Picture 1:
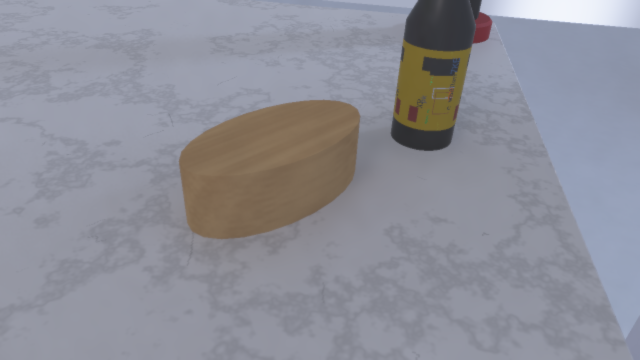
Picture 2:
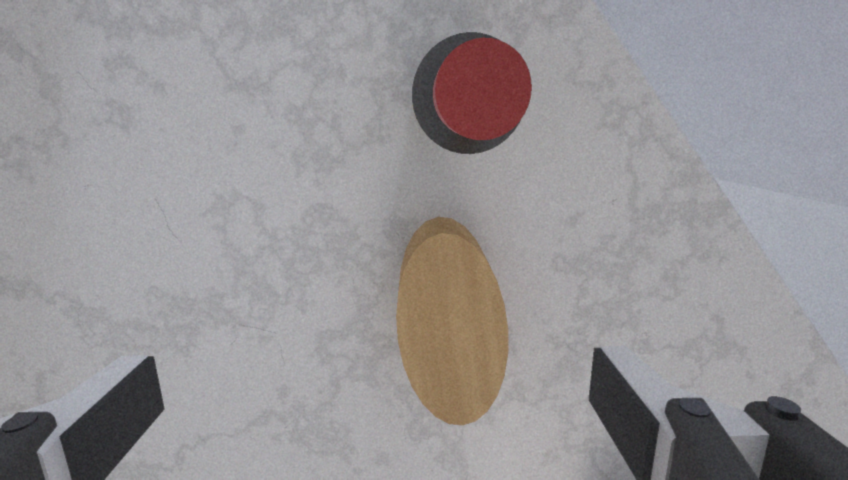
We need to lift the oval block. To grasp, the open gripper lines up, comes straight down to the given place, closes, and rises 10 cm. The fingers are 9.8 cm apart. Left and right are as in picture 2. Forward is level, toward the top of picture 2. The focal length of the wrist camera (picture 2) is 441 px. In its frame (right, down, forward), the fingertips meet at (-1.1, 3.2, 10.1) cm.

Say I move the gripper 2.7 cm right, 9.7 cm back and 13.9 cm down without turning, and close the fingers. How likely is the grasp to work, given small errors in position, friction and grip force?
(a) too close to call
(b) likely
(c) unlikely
a

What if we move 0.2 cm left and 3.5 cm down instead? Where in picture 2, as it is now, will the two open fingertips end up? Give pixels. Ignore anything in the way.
(219, 314) and (540, 308)

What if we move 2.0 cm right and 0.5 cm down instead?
(256, 368) and (662, 360)
